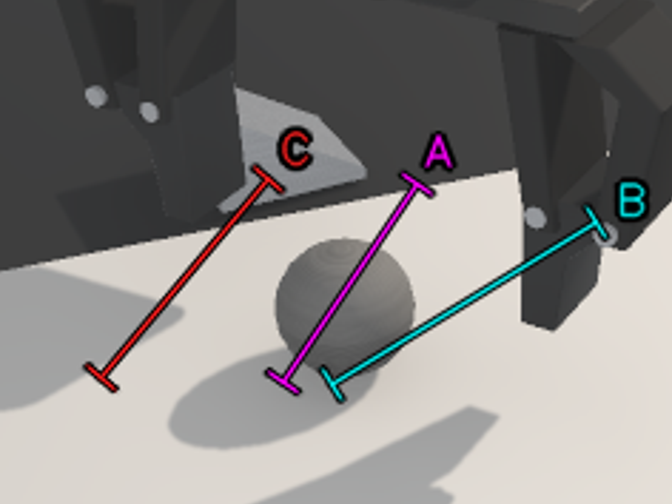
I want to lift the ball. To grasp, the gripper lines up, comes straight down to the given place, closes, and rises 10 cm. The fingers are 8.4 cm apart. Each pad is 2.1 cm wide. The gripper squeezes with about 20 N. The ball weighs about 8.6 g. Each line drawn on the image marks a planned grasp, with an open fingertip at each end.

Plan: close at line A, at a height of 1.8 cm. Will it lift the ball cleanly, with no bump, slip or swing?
Yes.
